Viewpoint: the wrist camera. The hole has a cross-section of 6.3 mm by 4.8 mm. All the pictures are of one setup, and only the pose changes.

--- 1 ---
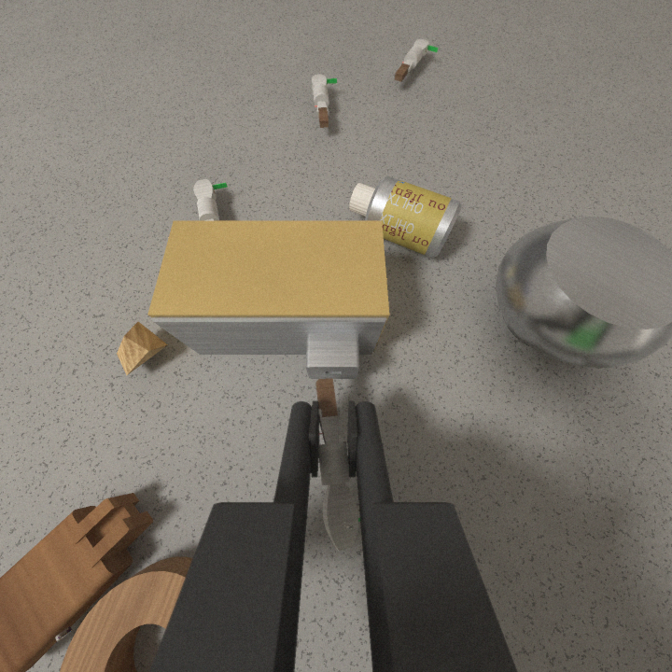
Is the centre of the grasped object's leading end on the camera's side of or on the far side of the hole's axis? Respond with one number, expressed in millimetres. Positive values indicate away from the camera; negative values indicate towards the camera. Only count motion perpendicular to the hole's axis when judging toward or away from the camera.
-5

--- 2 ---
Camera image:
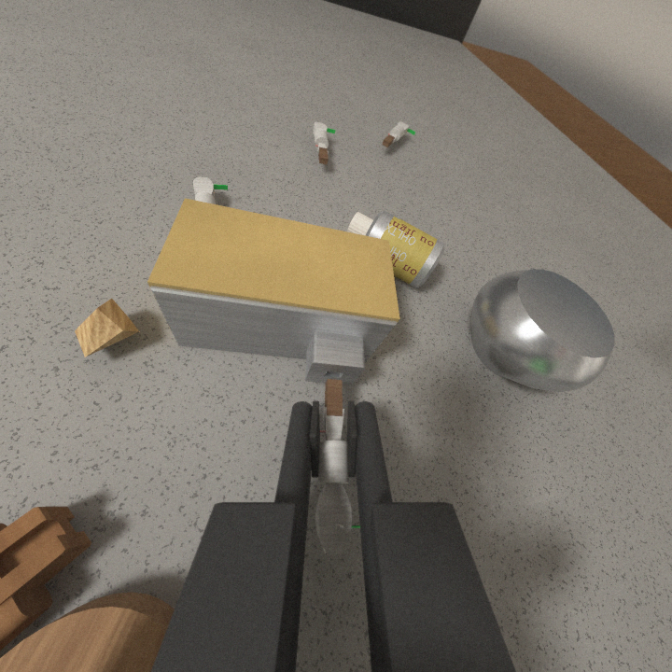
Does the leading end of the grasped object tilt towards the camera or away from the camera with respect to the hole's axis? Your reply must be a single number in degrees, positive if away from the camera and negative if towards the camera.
0
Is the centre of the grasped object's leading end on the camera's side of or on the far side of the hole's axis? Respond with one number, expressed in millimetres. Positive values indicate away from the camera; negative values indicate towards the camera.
0

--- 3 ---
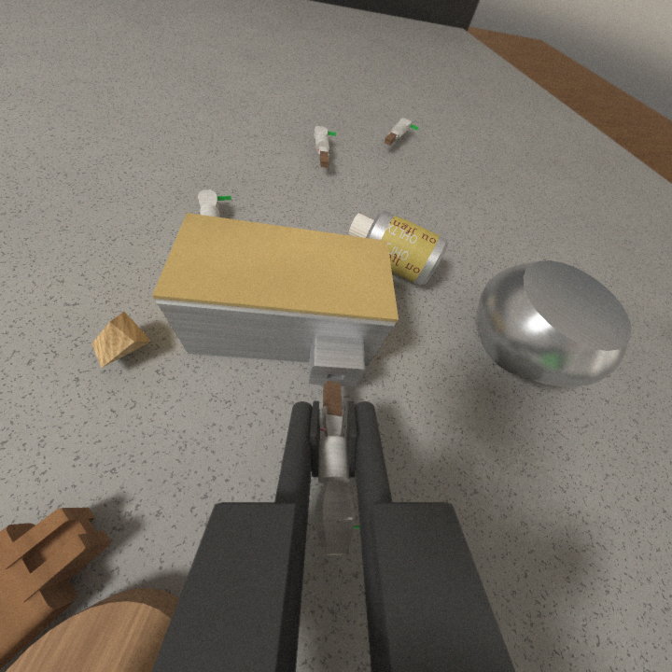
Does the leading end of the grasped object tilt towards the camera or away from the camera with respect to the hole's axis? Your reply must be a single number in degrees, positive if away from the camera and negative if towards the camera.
10
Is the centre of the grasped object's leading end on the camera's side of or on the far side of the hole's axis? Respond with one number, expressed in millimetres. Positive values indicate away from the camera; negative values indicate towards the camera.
1

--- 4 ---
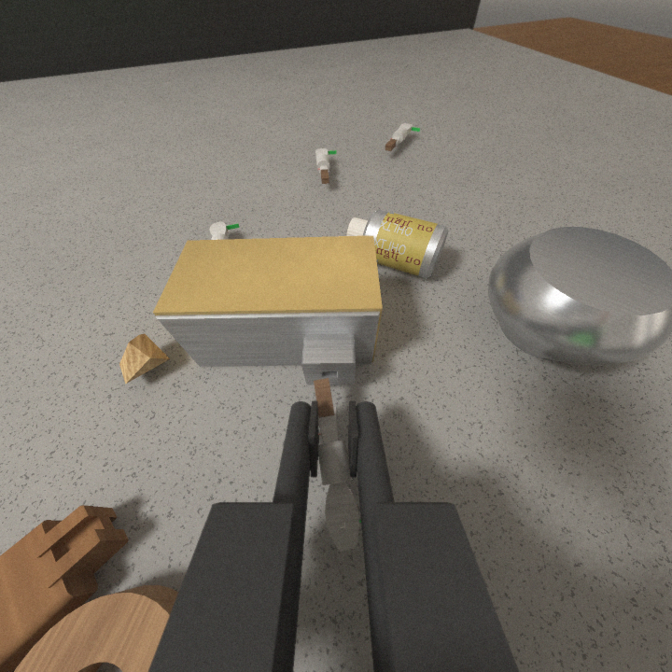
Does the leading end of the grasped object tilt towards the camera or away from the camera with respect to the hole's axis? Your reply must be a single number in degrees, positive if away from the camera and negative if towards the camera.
-10
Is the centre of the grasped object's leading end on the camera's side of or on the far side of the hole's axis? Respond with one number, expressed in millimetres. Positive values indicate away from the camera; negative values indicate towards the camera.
-2

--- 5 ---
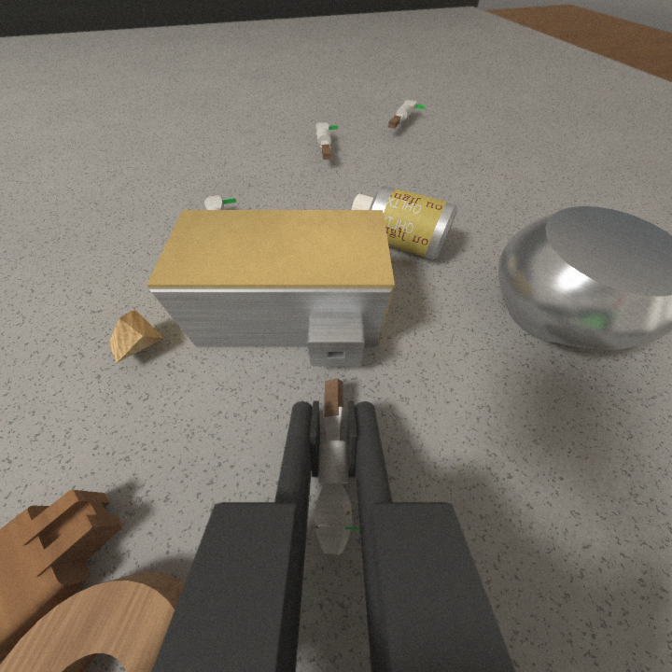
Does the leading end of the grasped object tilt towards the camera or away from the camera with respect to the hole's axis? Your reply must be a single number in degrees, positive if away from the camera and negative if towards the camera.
-3
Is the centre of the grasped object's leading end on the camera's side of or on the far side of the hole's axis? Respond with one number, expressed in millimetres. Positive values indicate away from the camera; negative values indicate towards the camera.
8

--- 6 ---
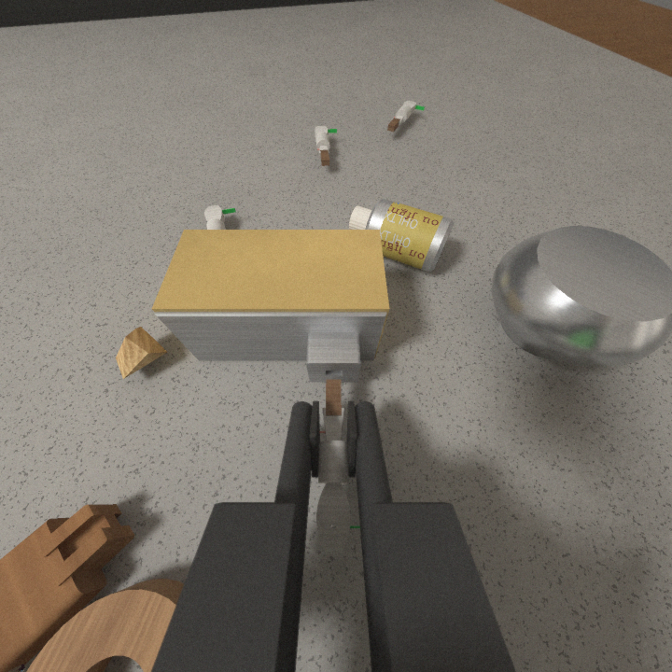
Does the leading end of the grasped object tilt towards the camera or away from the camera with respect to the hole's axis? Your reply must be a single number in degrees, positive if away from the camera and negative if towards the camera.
0
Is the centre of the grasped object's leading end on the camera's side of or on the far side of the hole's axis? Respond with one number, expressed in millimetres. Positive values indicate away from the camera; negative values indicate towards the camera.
0

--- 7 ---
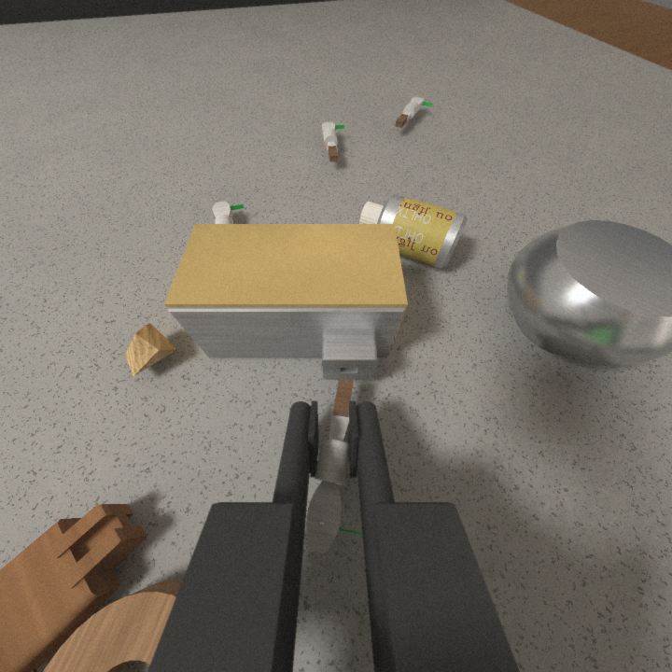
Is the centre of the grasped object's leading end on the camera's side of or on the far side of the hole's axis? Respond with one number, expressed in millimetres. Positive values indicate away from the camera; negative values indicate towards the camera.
3
